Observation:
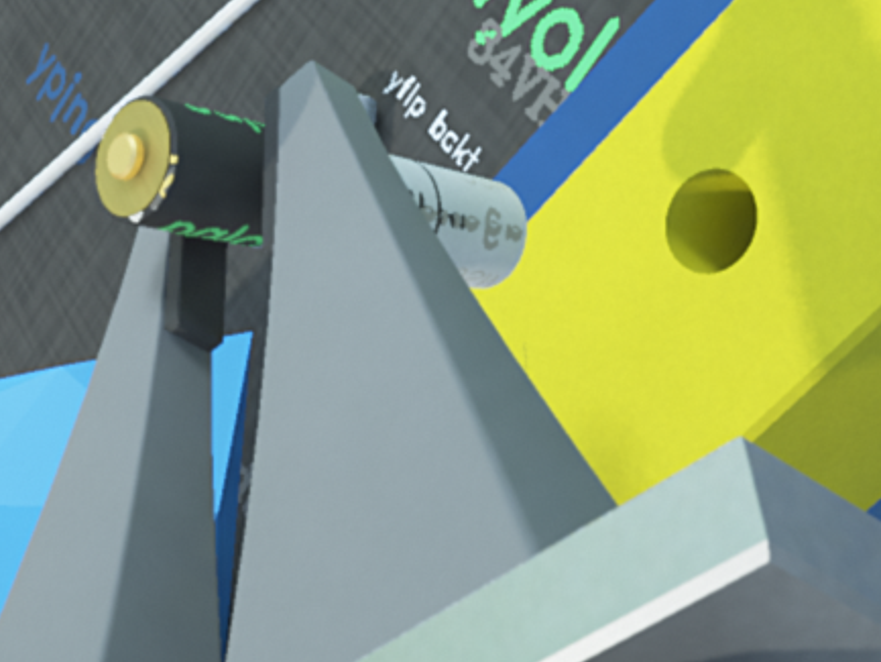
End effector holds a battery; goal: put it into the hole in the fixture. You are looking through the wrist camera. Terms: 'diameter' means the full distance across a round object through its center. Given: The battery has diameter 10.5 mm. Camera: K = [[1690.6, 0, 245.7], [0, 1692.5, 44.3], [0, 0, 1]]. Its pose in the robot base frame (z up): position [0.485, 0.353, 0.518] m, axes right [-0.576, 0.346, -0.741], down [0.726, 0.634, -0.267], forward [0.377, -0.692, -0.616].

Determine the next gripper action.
Tilt the battery's rear end 3.0 degrees toward the top of the picture, pivoting on its tip. Move the battery 8.2 mm toward the top of the picture and 8.5 mm to the near side. Then slide it straight in.
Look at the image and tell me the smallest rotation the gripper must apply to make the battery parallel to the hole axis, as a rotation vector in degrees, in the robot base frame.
[3, -2, 0]
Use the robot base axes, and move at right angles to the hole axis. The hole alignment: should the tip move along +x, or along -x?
-x
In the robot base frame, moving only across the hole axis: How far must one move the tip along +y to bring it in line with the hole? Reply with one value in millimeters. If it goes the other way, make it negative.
3.0
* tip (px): (486, 235)
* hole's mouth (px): (710, 221)
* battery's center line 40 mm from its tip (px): (170, 166)
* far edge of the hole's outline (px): (667, 208)
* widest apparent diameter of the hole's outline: 107 px
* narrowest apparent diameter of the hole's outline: 91 px
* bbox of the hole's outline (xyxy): [664, 168, 758, 274]
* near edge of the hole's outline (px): (755, 234)
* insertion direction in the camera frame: [0.74, 0.27, 0.62]
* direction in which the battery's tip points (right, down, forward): [0.74, 0.21, 0.64]
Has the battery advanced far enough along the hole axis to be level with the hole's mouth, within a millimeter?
no
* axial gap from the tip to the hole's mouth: 21.6 mm
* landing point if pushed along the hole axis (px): (621, 275)
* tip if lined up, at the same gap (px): (578, 174)
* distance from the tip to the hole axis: 11.8 mm
